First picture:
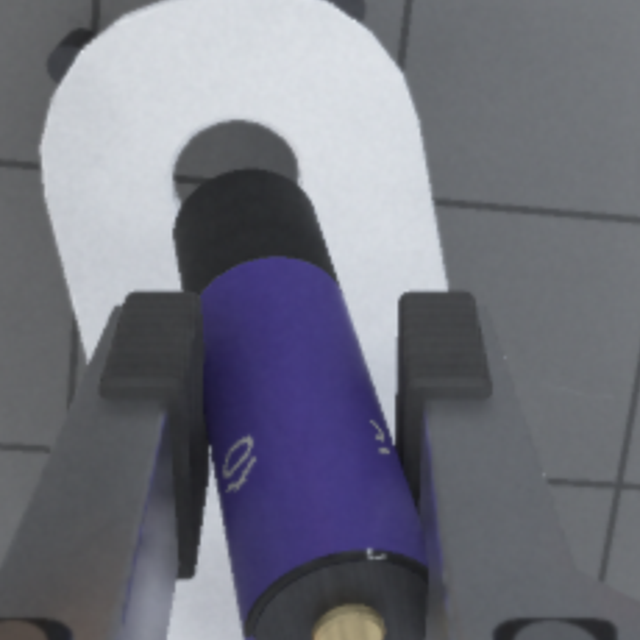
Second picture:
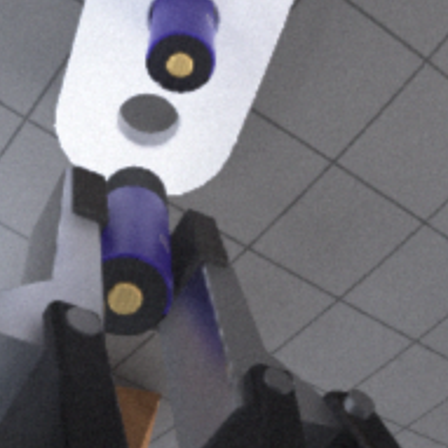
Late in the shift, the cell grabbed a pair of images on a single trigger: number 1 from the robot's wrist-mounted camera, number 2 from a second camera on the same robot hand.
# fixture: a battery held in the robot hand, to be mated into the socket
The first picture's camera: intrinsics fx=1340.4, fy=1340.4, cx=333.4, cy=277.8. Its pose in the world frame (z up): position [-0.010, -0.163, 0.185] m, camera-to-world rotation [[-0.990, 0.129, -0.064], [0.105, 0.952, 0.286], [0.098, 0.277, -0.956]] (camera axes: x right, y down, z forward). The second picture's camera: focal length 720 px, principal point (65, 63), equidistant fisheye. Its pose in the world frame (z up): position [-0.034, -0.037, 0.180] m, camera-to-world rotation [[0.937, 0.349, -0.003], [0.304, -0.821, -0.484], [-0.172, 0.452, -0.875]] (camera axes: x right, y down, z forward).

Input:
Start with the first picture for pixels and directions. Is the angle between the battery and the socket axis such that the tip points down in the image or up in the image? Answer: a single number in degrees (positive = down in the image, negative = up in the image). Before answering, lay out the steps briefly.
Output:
Tip at (244, 229)
30 mm back along its center line: (296, 432)
If it were straight, that would be at (258, 322)
The difference has a component of 119.2 px down in the image
At about 11.89 px/mm, that's 119.2 / 11.89 = 10.0 mm
Its tail end leans asin(10.0 / 30) = 19° that way, so its tip points up in the image
So: -19
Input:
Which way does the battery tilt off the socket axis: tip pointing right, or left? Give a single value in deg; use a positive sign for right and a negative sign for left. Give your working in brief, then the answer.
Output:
Tip at (244, 229)
30 mm back along its center line: (296, 432)
If it were straight, that would be at (258, 322)
The difference has a component of 38.7 px right
At about 12.65 px/mm, that's 38.7 / 12.65 = 3.1 mm
Its tail end leans asin(3.1 / 30) = 6° that way, so its tip points left
So: -6
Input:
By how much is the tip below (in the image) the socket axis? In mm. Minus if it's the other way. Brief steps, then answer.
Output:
Tip at (244, 229), socket at (237, 185)
Gap along the axis ≈ 28.5 mm
Pushed straight in, it lands at (236, 171)
Its miss has a component of 14.7 px up in the image
Scale that way ≈ 8.24 px/mm
Offset = 14.7 / 8.24 = 1.8 mm
So: -1.8
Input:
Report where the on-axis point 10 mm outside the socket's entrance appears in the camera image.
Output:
(240, 204)
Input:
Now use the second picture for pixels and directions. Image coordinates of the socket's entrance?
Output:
(147, 122)
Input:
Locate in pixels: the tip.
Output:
(134, 197)
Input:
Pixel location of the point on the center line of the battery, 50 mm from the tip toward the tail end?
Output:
(125, 296)
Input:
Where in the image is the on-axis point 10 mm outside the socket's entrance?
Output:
(144, 144)
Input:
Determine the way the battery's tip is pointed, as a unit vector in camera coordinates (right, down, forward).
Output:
[0.12, -0.12, 0.99]
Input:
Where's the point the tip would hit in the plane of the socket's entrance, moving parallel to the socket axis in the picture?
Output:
(144, 127)
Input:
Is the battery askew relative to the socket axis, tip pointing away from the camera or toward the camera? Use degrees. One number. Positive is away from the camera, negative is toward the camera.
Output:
20
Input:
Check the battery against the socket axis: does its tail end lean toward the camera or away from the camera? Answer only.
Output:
Toward
